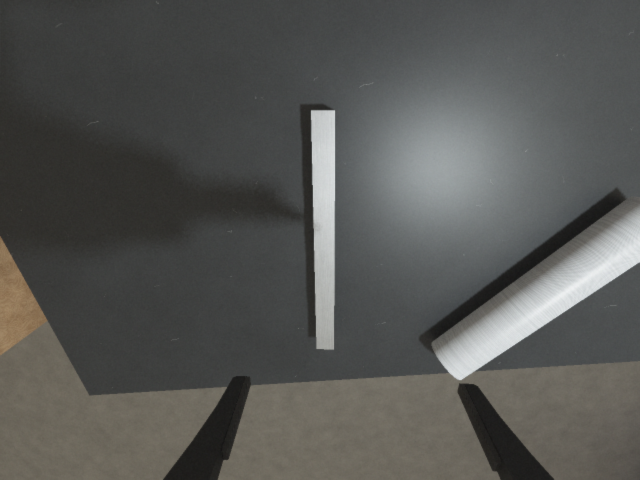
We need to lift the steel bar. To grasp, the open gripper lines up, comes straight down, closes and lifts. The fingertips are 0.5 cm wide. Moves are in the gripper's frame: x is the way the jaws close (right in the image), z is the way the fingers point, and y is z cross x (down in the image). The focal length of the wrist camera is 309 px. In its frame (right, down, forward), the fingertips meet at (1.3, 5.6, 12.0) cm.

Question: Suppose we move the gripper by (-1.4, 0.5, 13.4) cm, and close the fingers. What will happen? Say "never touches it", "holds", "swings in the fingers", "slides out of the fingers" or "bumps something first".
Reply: never touches it
